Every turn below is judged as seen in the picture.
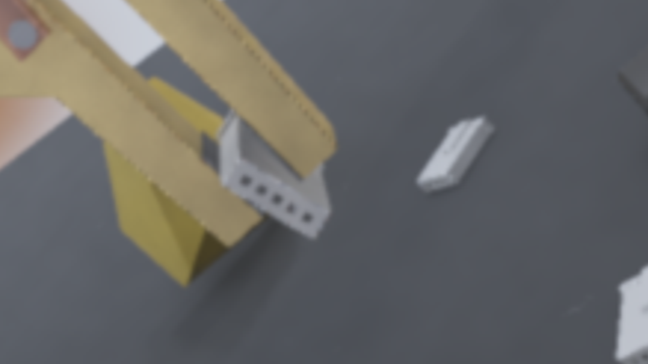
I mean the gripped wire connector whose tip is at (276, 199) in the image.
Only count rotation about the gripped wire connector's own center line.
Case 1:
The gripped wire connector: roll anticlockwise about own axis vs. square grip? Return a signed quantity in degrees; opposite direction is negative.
13
